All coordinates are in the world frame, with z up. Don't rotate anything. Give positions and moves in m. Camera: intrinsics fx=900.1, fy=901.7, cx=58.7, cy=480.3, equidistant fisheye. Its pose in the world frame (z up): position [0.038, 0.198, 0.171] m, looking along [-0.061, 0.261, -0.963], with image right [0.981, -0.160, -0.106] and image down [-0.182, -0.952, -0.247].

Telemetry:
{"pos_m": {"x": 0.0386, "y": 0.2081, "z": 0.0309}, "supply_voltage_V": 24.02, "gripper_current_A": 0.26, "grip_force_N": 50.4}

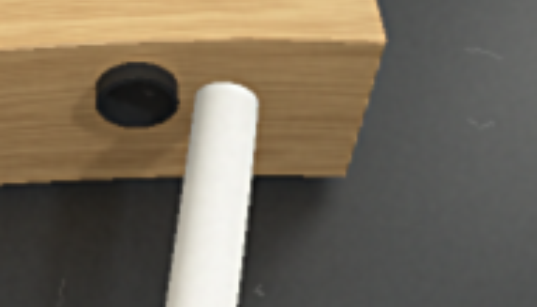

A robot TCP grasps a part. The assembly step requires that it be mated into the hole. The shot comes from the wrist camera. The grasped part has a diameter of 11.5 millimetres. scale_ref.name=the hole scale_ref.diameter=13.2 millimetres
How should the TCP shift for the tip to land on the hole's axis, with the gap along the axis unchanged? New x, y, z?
{"x": 0.0226, "y": 0.2108, "z": 0.0273}
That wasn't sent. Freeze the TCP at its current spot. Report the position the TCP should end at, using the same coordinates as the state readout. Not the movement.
{"x": 0.0386, "y": 0.2081, "z": 0.0309}
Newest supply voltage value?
24.02 V
